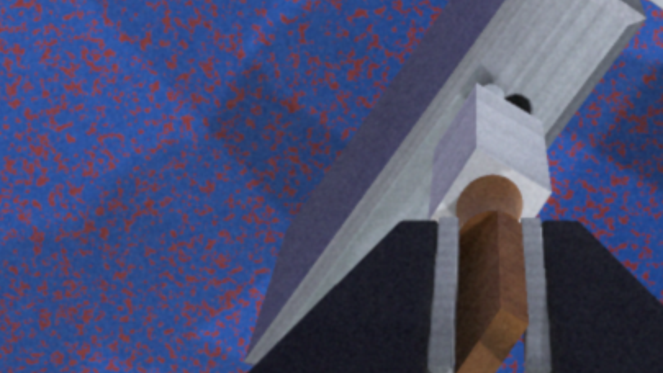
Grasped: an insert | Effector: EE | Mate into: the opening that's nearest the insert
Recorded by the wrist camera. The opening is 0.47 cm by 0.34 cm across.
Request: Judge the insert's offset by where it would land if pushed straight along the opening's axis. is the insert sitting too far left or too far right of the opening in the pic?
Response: too far left

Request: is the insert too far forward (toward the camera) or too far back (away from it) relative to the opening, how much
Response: too far forward, 2 mm

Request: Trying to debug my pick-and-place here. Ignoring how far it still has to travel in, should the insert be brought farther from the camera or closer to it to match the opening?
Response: Farther

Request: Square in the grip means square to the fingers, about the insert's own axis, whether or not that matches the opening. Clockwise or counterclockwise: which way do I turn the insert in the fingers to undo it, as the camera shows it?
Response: counterclockwise

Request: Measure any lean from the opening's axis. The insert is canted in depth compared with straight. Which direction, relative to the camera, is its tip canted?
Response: Away from the camera
